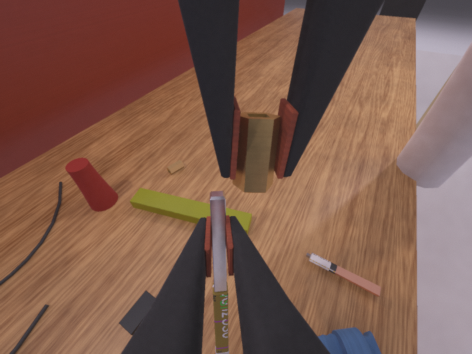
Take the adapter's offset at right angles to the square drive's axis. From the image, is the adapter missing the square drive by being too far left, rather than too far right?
No
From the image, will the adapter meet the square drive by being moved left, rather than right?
Yes
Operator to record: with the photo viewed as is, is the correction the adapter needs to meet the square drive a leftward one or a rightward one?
Leftward
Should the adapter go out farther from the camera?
Yes
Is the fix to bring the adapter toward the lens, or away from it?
Away from the lens, 4.0 mm.
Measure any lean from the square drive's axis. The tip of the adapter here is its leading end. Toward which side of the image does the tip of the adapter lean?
Left
